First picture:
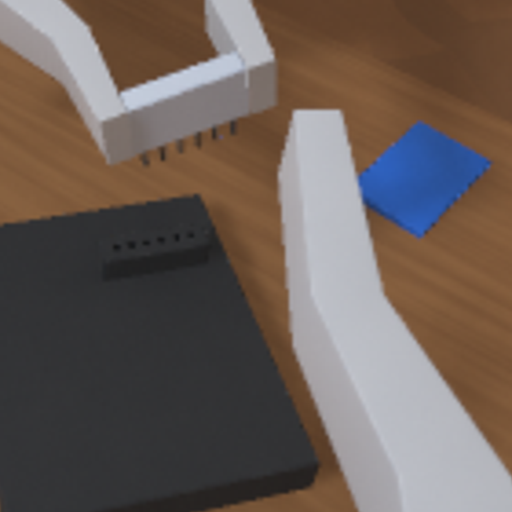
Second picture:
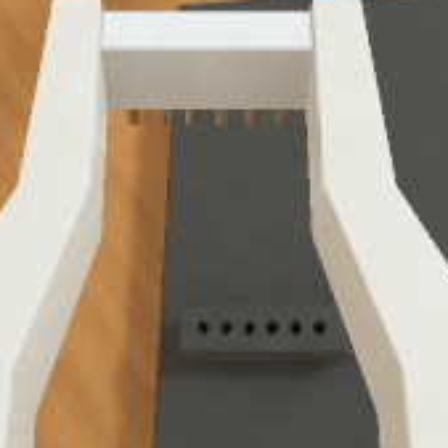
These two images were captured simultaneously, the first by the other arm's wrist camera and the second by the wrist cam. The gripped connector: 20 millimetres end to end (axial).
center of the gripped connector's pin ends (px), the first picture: (190, 147)
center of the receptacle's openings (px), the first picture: (154, 240)
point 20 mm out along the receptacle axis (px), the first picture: (163, 177)
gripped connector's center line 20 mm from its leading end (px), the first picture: (182, 81)
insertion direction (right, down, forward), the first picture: [-0.07, 0.70, 0.71]
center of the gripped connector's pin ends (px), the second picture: (206, 120)
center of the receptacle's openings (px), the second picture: (260, 327)
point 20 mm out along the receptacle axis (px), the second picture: (228, 299)
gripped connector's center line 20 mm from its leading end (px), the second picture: (206, 30)
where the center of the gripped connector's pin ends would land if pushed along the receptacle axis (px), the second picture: (278, 220)
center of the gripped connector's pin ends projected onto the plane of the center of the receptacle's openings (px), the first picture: (165, 298)
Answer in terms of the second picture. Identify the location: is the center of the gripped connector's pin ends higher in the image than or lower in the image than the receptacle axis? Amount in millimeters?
higher, 16 mm
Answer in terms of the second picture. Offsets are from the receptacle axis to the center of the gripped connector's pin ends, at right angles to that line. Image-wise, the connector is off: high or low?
High
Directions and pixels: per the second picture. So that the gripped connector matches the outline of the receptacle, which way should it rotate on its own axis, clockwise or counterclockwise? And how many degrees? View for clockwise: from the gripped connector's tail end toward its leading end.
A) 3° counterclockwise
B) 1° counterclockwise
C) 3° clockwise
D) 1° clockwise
C
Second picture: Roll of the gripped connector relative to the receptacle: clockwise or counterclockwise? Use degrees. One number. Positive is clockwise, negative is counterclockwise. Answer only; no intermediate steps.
-3
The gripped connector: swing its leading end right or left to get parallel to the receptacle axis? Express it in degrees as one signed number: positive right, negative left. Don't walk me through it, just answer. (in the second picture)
14
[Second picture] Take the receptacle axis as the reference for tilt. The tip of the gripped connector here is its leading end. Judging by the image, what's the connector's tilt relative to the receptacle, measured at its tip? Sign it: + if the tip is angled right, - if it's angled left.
-14°
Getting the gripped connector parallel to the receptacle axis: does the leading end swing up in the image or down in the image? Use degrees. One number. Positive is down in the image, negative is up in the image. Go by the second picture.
-7
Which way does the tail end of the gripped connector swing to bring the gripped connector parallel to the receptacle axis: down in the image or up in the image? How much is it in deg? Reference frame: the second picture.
down, 7°
